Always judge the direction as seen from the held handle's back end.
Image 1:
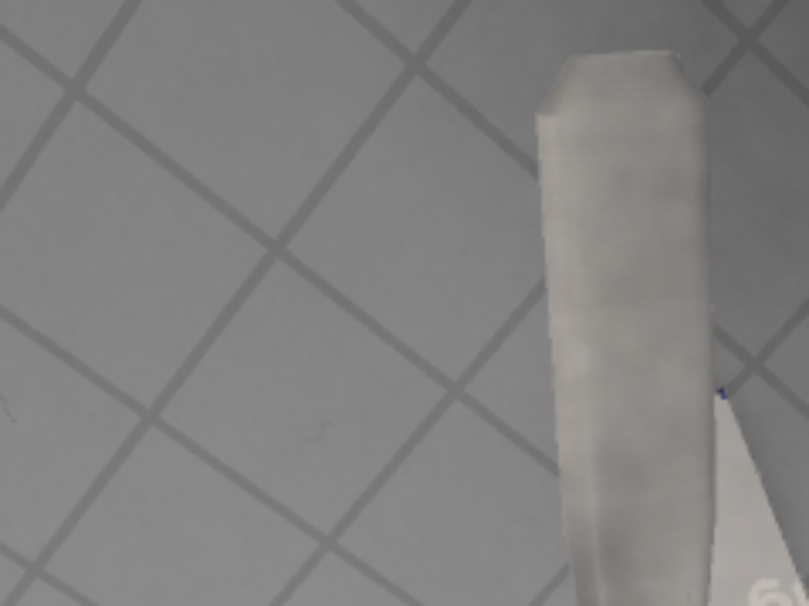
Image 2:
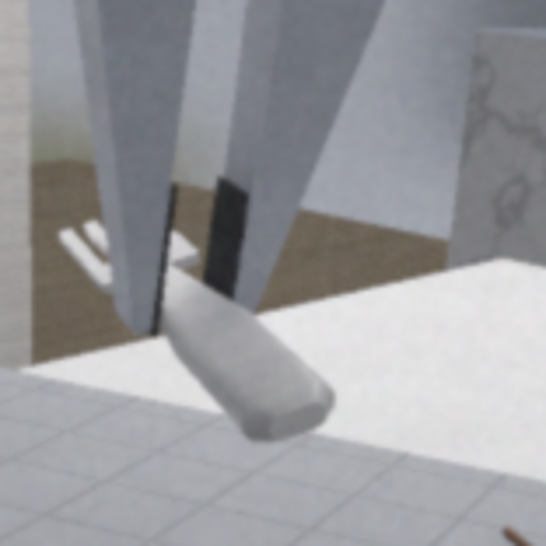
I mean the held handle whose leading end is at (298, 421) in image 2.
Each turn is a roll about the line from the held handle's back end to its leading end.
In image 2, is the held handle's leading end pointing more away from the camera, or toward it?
Toward
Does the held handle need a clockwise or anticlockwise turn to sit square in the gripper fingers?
Anticlockwise
